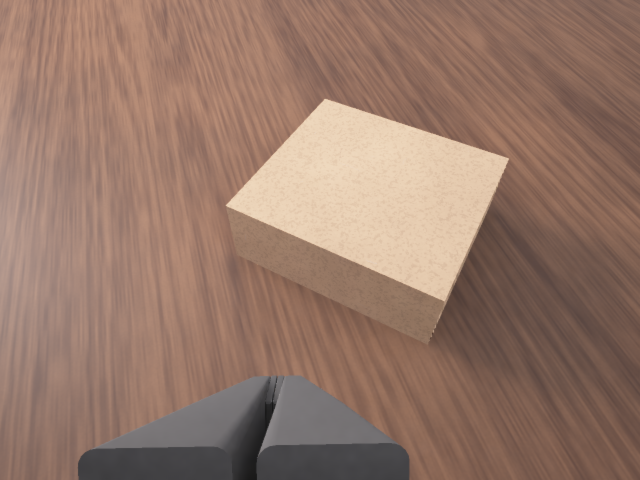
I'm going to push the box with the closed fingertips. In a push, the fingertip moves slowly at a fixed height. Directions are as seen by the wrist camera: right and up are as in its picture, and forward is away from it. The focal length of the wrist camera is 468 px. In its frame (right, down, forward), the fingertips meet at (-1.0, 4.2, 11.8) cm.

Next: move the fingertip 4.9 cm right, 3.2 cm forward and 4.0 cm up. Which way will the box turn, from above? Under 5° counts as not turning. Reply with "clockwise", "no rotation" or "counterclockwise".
counterclockwise

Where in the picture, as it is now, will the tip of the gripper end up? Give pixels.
(440, 246)

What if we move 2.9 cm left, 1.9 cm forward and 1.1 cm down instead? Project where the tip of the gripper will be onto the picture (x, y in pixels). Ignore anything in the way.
(183, 418)

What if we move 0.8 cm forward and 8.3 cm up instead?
(280, 87)
